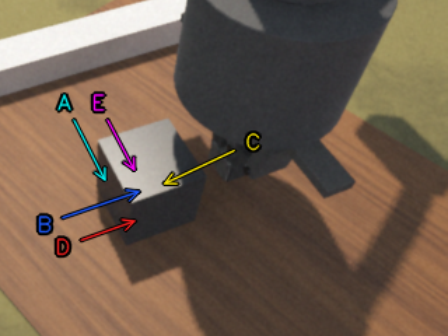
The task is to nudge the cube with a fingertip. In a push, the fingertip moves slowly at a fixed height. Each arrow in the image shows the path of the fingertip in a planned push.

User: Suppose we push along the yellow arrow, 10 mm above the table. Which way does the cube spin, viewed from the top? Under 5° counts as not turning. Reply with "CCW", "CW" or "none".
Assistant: none
